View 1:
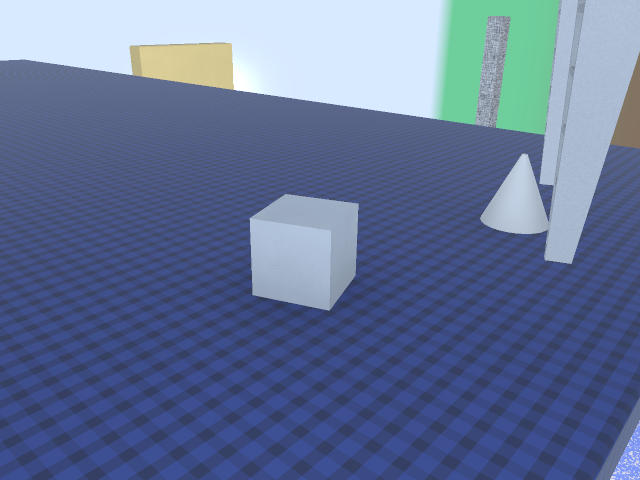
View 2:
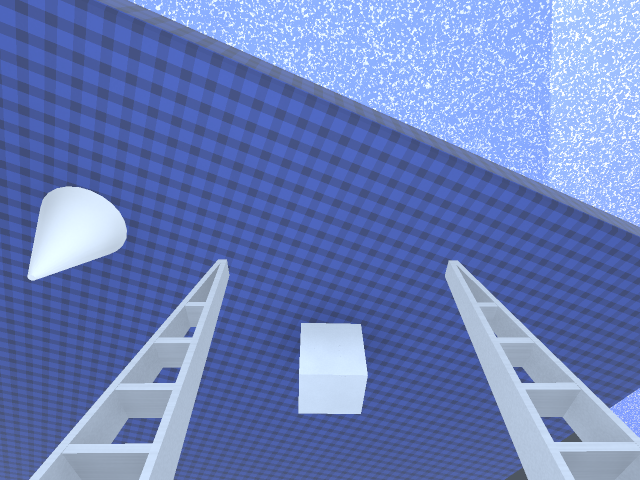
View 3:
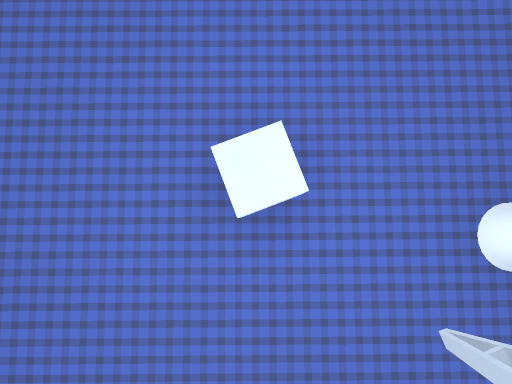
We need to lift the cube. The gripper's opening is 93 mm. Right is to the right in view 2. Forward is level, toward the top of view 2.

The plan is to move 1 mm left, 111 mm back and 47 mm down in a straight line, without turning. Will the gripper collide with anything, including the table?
No.
